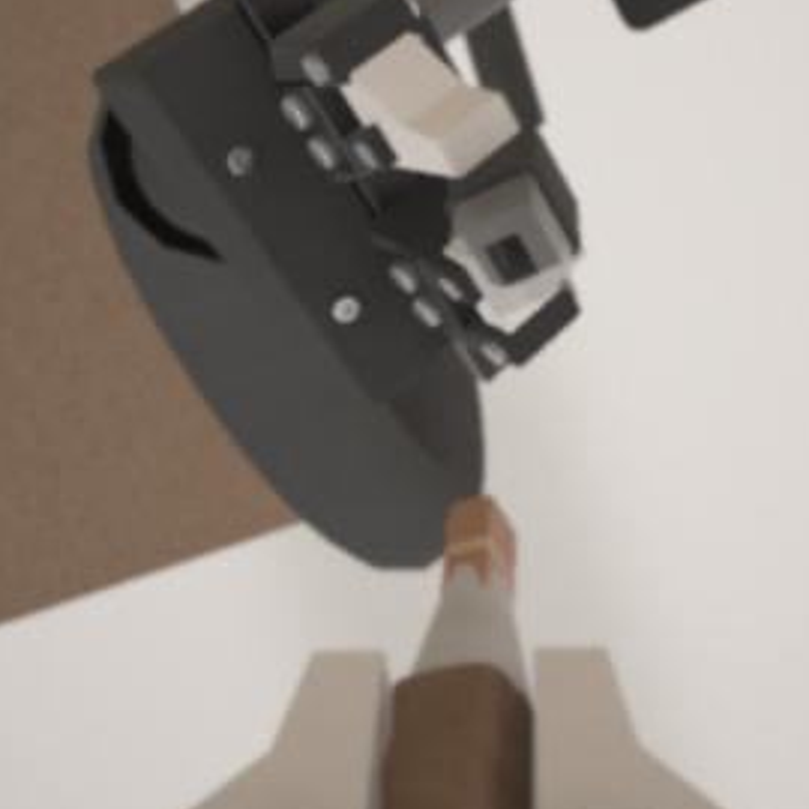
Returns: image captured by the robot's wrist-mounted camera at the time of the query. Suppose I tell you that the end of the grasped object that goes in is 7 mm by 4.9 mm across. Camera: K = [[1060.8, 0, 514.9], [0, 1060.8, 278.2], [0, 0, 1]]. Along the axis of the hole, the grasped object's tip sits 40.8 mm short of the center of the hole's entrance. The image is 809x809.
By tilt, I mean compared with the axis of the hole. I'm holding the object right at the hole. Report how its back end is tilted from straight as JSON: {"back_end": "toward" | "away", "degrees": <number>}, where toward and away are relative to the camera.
{"back_end": "away", "degrees": 6}
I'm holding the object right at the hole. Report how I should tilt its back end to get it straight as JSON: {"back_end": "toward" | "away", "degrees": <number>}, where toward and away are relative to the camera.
{"back_end": "toward", "degrees": 6}
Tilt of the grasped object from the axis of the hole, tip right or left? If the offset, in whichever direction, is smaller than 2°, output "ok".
ok
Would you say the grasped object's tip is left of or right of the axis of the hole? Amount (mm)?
Left, 2 mm
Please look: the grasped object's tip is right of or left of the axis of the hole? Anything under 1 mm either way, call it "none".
Left
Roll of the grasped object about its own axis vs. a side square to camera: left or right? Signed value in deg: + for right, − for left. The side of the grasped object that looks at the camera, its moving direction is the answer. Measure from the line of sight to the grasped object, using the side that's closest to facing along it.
-28
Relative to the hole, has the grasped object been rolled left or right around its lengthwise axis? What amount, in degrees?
Right, 4°
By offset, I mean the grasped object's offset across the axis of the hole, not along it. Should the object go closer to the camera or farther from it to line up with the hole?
Closer
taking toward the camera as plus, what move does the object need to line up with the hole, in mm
+8 mm
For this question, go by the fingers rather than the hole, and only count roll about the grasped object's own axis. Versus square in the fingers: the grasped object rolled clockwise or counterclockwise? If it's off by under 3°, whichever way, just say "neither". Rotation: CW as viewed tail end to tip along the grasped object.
Counterclockwise
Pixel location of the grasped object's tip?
(484, 519)
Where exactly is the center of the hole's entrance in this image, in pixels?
(512, 261)
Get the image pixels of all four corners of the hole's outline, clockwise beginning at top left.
(482, 247), (516, 231), (542, 275), (507, 290)
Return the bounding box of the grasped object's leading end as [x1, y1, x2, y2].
[448, 492, 519, 546]
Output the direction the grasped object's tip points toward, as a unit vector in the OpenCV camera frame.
[0.04, -0.59, 0.81]
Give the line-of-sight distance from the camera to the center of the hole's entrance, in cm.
14.2 cm
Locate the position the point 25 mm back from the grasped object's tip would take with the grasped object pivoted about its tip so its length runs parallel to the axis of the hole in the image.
(471, 727)
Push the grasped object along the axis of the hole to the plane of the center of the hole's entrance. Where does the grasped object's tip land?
(497, 312)
